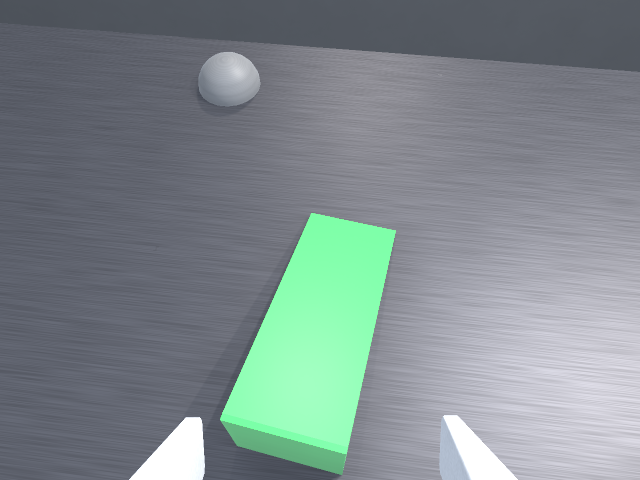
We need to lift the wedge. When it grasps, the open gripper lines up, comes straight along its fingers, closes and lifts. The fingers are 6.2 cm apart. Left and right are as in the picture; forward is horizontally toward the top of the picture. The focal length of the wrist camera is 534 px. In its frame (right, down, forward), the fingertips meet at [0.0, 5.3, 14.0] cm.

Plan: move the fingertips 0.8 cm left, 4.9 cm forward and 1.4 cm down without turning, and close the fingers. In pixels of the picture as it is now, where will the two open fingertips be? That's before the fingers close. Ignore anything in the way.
[203, 297] and [390, 296]

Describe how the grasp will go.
The fingers miss it, and close on air.

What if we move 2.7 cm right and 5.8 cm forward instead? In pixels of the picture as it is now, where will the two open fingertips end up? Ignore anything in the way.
[309, 254] and [504, 253]

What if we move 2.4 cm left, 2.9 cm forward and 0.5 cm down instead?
[137, 344] and [343, 343]

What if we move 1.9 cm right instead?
[276, 443] and [513, 442]

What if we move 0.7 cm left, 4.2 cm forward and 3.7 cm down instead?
[217, 344] and [389, 343]

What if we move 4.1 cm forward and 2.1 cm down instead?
[229, 328] and [414, 327]
